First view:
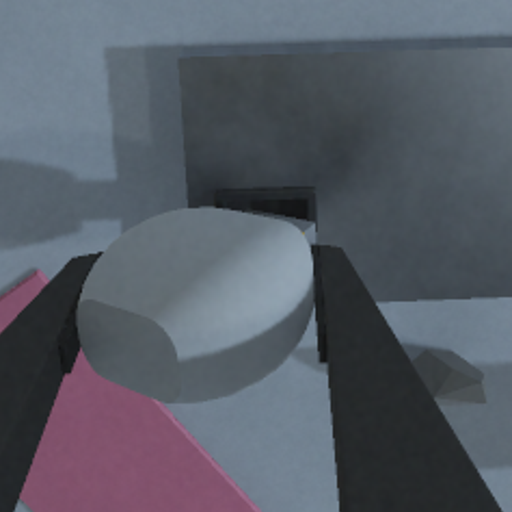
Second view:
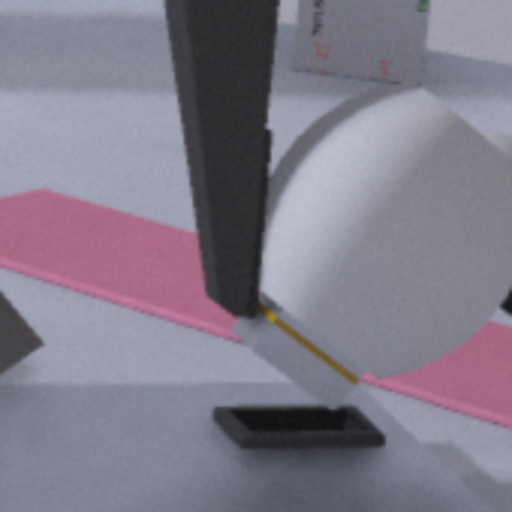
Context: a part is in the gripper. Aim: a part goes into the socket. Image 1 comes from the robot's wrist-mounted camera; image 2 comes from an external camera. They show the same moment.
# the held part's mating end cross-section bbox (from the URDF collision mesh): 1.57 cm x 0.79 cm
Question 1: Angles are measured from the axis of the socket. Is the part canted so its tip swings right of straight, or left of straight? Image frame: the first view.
Right
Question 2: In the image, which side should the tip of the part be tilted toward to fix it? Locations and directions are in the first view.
Left
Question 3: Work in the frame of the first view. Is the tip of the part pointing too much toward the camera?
Yes
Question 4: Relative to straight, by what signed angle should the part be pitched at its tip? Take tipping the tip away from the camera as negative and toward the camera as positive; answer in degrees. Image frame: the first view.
-2.6°
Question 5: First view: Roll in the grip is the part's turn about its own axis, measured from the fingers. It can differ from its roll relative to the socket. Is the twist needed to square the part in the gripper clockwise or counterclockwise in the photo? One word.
clockwise
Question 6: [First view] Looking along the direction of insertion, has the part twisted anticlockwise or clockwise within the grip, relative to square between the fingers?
anticlockwise
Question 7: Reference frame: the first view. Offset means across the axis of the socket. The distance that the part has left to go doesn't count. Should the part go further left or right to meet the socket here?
left
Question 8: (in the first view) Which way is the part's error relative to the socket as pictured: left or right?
Right
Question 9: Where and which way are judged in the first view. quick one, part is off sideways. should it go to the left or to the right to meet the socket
to the left
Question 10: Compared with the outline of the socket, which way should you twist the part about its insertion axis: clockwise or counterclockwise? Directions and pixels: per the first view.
Twist it clockwise.
